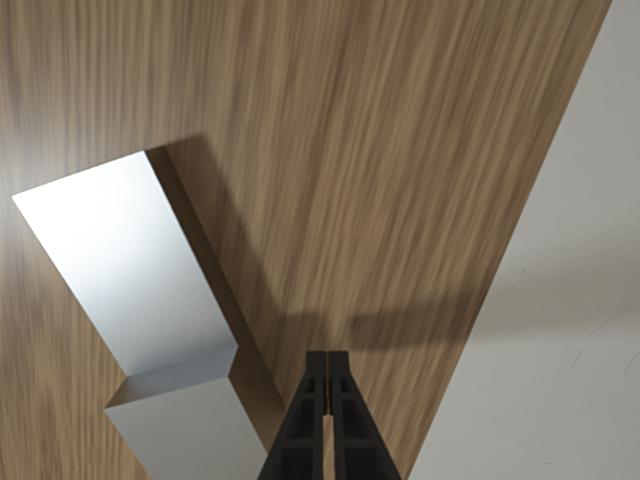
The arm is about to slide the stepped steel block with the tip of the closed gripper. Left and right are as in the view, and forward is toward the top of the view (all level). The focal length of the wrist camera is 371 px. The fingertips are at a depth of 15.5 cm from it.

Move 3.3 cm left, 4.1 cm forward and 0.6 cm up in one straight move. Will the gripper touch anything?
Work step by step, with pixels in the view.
Path of the gripper's tip: (327, 369) to (238, 288)
Height above the table: 2.0 cm to 2.5 cm
Nothing is in the way.
Answer: No

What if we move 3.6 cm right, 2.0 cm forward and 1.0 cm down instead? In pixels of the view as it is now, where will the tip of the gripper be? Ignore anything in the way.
(412, 314)
